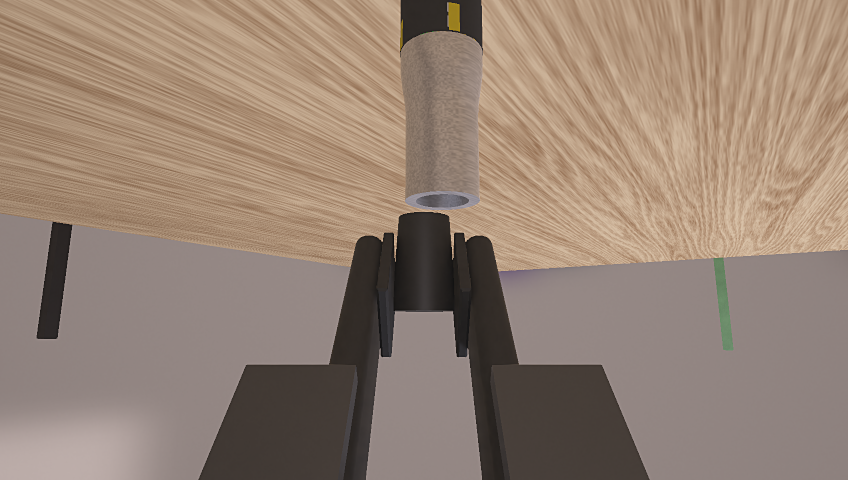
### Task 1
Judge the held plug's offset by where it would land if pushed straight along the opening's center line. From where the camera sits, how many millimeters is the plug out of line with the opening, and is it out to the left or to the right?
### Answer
4.6 mm, to the left
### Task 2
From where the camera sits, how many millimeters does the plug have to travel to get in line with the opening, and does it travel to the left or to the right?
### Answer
4.6 mm, to the right
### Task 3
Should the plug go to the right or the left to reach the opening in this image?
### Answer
The right
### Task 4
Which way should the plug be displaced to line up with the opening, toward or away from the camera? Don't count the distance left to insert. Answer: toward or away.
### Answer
away
